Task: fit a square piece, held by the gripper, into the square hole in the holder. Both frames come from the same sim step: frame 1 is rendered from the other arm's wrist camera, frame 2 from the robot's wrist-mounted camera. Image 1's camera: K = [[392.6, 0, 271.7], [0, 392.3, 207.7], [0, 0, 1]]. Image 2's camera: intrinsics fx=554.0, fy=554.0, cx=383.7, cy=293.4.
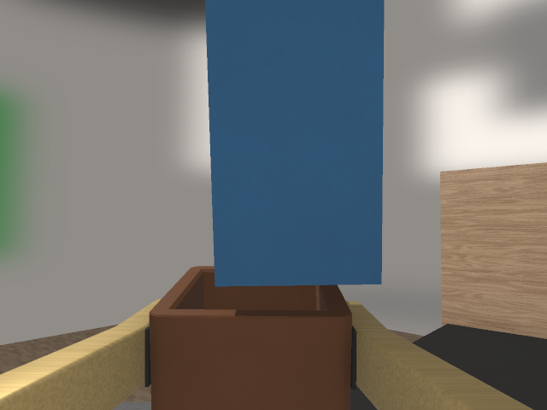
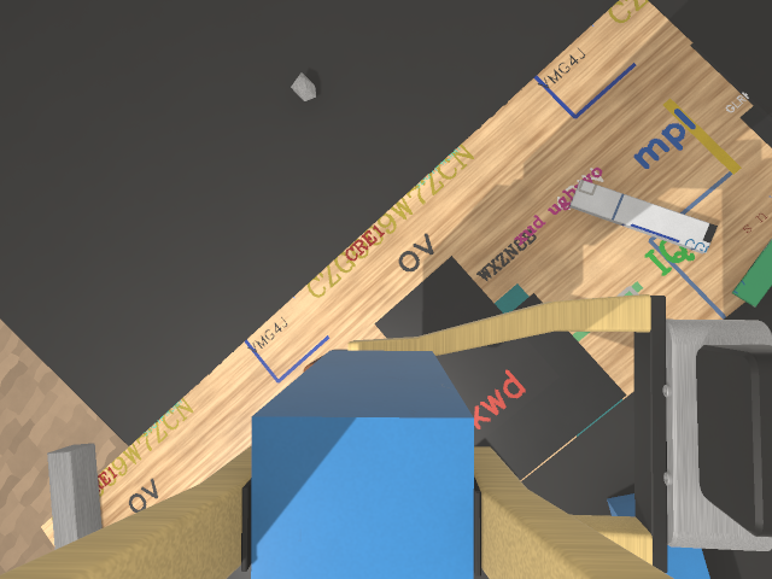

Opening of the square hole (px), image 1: (255,286)
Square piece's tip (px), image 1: (294,265)
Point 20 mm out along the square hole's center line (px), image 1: (255,222)
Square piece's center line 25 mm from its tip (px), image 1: (293,180)
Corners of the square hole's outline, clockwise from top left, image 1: (203,269), (315,270), (329,309), (173,307)
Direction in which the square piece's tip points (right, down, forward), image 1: [0.02, 0.99, 0.10]
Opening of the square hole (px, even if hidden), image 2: (365,427)
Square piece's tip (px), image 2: (380,402)
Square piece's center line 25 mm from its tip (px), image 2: (378,415)
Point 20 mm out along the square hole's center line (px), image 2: (362,439)
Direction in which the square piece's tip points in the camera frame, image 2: [0.02, 0.00, 1.00]
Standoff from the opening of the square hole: 8.3 mm
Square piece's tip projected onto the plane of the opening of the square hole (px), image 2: (381,398)
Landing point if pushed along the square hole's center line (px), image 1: (294,292)

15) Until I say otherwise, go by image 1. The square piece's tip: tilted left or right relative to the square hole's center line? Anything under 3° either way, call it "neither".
neither

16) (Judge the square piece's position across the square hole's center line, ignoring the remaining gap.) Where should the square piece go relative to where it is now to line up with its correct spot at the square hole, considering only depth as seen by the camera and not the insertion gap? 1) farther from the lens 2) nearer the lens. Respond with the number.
1

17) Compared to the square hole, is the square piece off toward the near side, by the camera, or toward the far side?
Toward the near side, 6.5 mm.

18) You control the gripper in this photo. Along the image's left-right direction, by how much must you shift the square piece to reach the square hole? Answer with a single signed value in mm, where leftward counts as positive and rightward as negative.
+11.8 mm

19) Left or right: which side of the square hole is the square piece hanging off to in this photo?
right

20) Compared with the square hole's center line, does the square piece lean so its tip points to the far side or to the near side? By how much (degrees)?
1° to the far side

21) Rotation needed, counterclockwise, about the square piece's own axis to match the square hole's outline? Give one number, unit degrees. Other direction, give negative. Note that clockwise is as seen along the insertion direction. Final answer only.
0

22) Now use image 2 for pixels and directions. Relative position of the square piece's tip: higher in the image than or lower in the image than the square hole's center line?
Higher

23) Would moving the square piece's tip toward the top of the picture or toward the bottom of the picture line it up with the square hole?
Down
